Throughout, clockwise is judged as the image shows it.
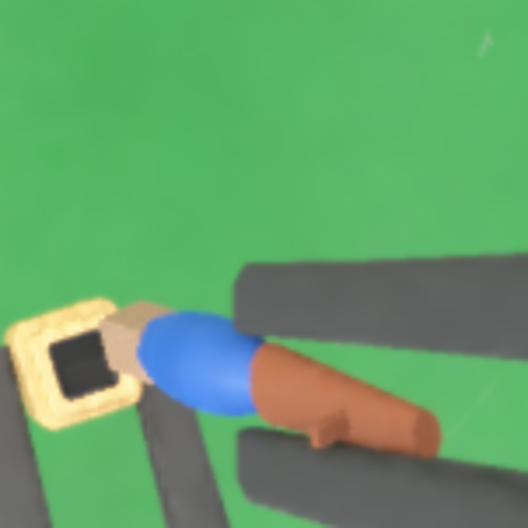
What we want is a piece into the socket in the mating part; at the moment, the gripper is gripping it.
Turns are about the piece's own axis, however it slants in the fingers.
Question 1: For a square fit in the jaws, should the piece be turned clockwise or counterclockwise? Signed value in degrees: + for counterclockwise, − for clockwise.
-19
